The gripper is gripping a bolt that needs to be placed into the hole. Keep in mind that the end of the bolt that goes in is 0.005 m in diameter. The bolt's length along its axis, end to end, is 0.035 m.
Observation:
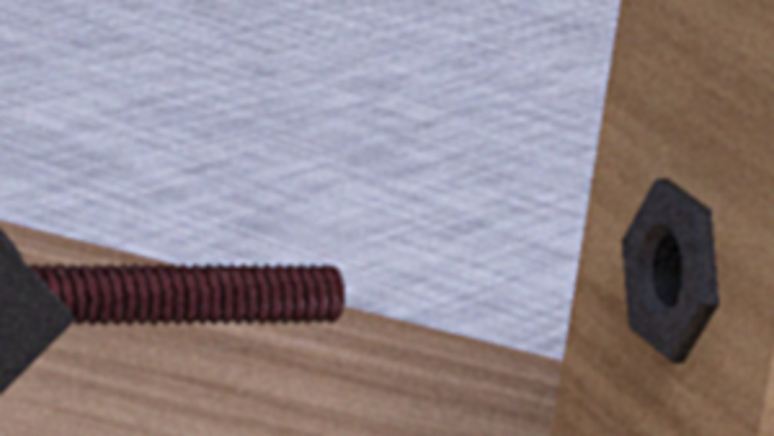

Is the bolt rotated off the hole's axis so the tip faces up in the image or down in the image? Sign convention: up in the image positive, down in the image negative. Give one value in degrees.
-1

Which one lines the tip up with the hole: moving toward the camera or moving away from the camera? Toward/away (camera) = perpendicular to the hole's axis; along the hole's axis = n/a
away

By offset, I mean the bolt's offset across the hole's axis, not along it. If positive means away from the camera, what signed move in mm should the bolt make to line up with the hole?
+4.8 mm

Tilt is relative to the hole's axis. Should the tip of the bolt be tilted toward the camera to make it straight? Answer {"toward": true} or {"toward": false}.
{"toward": true}

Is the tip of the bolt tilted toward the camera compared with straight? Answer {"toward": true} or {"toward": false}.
{"toward": false}
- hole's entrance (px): (660, 270)
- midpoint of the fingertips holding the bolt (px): (3, 312)
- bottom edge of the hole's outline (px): (660, 307)
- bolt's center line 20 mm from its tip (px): (105, 294)
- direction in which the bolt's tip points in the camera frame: [0.88, -0.05, 0.48]
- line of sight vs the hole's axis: 61°
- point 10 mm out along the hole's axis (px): (559, 272)
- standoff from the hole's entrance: 0.0332 m
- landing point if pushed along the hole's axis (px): (686, 287)
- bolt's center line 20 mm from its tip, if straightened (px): (101, 297)
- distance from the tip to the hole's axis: 0.0050 m
